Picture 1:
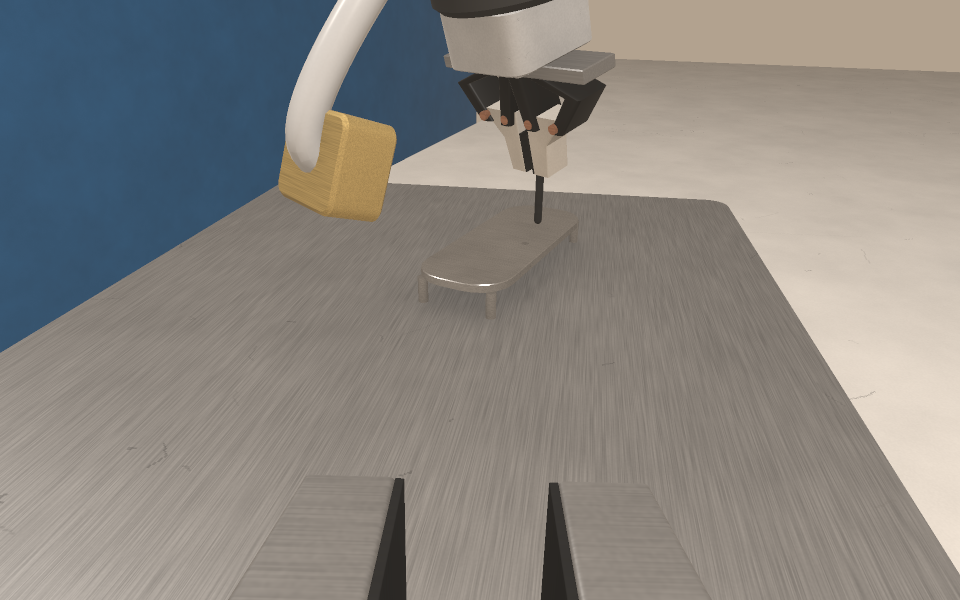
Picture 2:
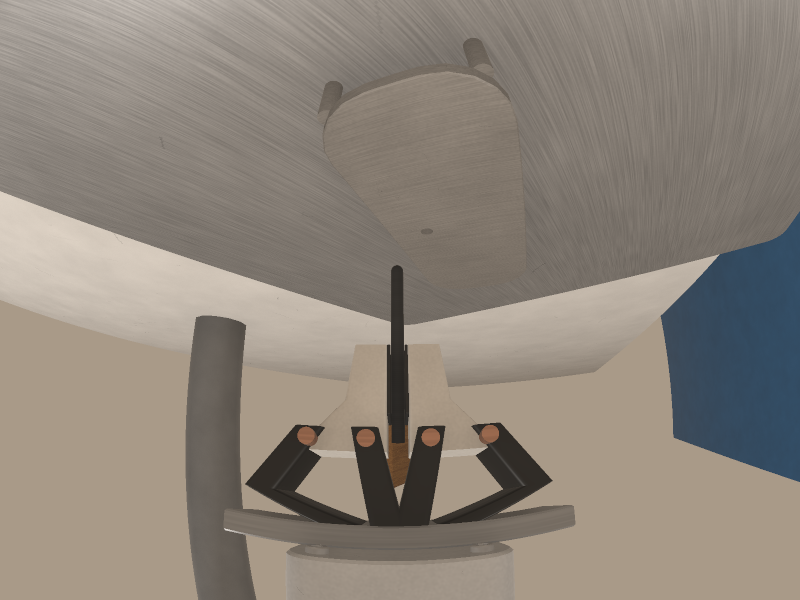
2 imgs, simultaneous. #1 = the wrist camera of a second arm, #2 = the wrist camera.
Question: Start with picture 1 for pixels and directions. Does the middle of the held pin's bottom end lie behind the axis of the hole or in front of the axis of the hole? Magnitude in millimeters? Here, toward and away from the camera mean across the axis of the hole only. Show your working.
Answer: Picture 1: leading end at (537, 223), hole at (524, 243)
Picture 2: leading end at (397, 265), hole at (426, 231)
Let g be the gap along the axis, d the offset away from picture 1's camera, and s the offset to the right in picture 1
s ≈ 6.4 mm
In picture 1 it looks 10.3 mm out along the axis: 0.93 g + 0.36 d = 10.3
In picture 2 it looks -10.5 mm across the axis (right is positive): 0.61 d - 0.79 s = -10.5
Solving: g = 14.5 mm, d = -8.9 mm
Final answer: 8.9 mm in front
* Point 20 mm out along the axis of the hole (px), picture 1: (526, 207)
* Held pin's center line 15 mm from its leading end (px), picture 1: (539, 195)
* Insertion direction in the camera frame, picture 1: [-0.01, 0.90, 0.44]
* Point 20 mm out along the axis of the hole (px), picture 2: (429, 283)
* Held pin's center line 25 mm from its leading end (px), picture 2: (397, 339)
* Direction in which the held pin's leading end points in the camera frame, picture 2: [-0.01, -0.95, 0.32]
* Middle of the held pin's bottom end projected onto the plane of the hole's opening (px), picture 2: (396, 228)
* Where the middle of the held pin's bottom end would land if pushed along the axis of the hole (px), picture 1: (536, 249)

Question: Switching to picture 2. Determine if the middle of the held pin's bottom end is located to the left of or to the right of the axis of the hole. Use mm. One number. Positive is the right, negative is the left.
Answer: -10.6

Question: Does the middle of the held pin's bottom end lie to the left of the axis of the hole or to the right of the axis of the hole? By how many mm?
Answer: 10.6 mm left
